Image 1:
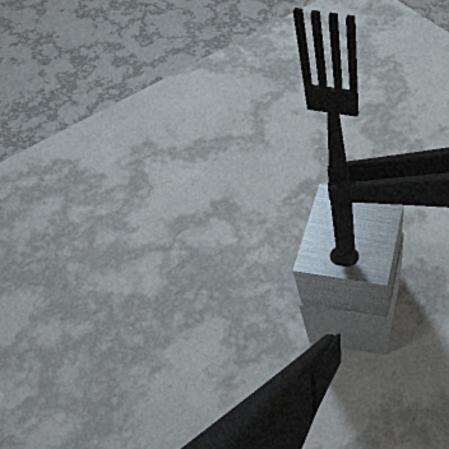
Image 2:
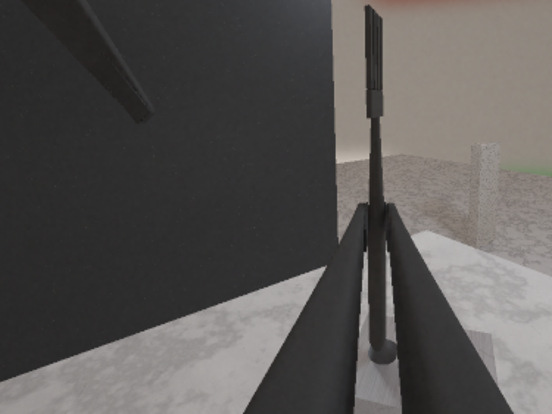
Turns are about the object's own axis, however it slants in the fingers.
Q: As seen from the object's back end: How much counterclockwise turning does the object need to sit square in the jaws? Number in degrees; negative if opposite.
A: +14
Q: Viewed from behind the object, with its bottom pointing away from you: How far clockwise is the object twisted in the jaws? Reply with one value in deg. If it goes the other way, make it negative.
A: +14
